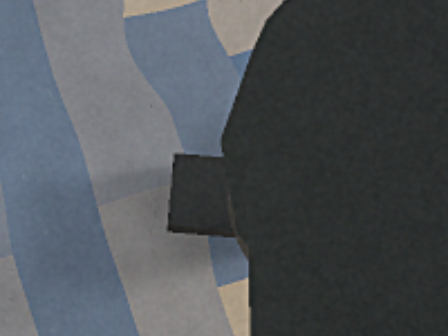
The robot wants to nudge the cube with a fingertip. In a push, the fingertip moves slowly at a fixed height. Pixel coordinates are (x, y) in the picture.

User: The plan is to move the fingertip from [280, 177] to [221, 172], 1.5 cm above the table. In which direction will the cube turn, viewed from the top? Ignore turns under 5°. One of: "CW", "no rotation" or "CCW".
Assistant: CCW
